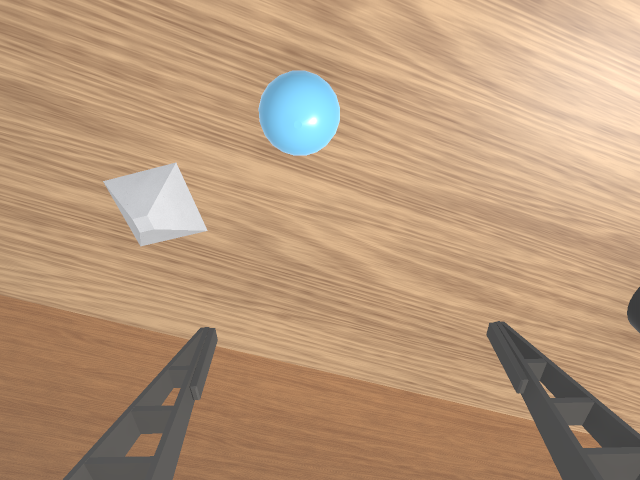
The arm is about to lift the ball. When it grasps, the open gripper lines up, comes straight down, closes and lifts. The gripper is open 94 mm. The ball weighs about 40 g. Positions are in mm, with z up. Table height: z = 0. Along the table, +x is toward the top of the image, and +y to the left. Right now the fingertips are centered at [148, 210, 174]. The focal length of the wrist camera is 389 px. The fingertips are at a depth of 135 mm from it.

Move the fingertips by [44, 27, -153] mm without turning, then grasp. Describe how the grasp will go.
It's held firmly, and lifts cleanly.

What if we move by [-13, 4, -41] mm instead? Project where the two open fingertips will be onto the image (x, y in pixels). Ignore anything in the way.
[232, 289] and [438, 285]
